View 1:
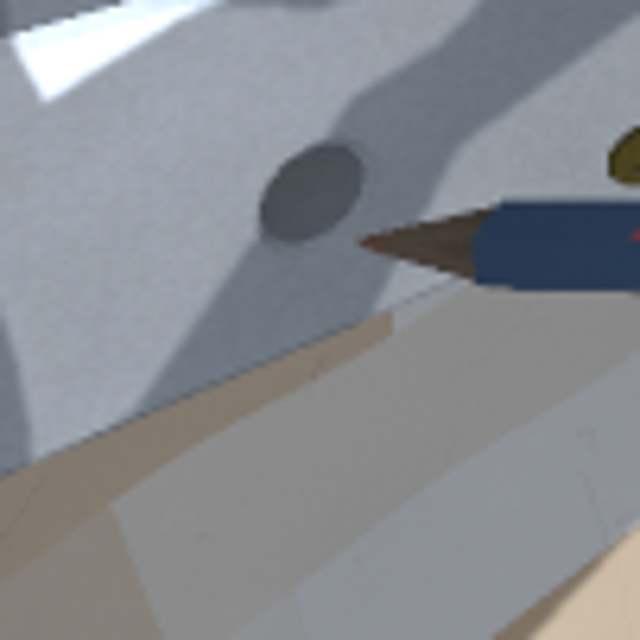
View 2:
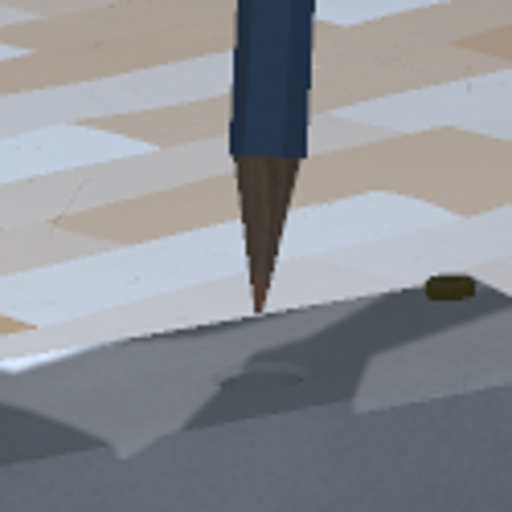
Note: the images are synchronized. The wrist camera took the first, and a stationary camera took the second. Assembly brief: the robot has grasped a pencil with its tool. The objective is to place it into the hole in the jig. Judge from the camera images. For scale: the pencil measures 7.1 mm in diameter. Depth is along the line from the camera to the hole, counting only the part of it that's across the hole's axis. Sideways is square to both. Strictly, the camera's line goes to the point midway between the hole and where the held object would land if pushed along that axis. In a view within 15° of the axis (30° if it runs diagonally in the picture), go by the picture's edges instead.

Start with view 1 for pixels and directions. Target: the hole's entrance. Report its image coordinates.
(318, 196)
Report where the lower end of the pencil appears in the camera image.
(361, 242)
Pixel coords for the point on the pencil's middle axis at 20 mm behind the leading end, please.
(569, 245)
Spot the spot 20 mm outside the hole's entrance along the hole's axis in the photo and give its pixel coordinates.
(475, 275)
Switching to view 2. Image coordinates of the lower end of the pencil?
(258, 312)
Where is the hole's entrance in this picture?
(260, 375)
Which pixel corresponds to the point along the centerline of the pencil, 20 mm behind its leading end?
(270, 96)
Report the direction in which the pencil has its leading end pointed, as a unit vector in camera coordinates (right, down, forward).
[-0.04, 1.00, -0.07]
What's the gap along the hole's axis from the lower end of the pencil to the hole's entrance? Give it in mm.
6.5 mm
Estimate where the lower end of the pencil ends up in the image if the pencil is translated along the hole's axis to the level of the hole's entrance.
(262, 380)
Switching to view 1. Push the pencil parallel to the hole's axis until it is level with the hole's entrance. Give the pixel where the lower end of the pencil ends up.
(312, 216)
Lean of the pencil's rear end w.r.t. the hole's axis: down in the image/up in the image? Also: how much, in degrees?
Up, 17 deg
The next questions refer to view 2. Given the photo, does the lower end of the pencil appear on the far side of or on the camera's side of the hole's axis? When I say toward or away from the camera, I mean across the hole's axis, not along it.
Camera's side
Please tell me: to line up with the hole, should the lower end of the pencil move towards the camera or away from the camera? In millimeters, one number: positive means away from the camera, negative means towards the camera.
1.5
